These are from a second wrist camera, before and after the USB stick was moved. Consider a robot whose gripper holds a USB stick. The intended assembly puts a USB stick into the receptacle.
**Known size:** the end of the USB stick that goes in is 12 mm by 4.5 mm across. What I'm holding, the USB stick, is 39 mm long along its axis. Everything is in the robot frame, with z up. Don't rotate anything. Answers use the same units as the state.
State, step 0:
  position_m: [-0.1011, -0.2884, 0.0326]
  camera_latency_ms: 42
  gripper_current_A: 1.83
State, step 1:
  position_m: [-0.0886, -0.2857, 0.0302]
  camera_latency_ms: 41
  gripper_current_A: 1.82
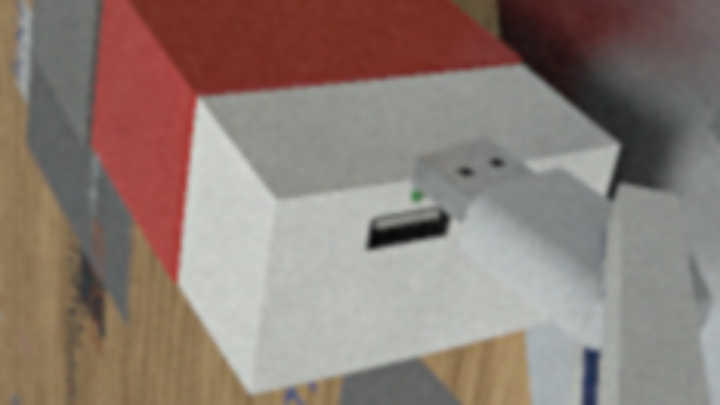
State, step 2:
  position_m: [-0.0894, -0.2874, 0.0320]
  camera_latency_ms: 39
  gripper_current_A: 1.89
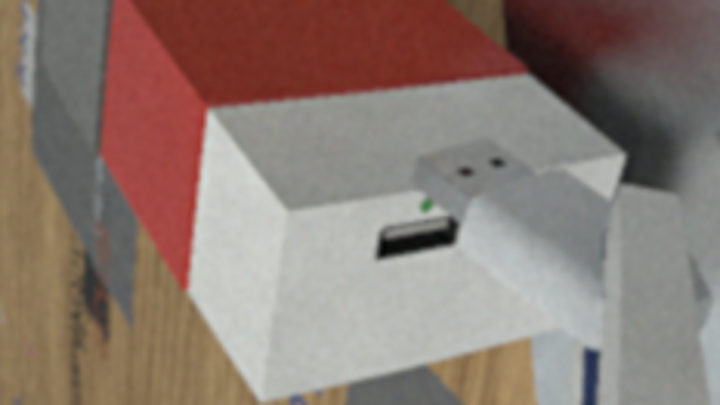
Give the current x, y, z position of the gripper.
[-0.0894, -0.2874, 0.0320]

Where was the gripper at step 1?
[-0.0886, -0.2857, 0.0302]
